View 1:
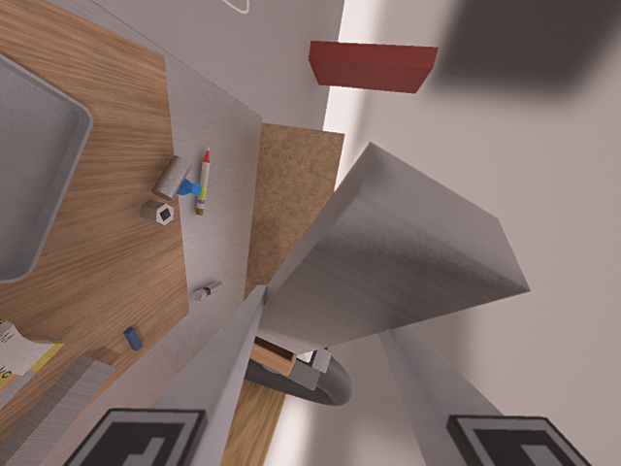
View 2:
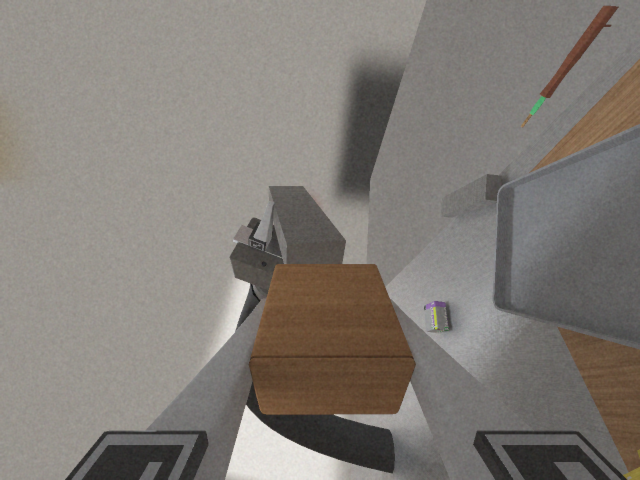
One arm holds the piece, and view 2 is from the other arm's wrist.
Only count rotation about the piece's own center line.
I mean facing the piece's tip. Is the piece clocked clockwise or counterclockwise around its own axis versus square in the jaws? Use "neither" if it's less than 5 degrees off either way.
Counterclockwise
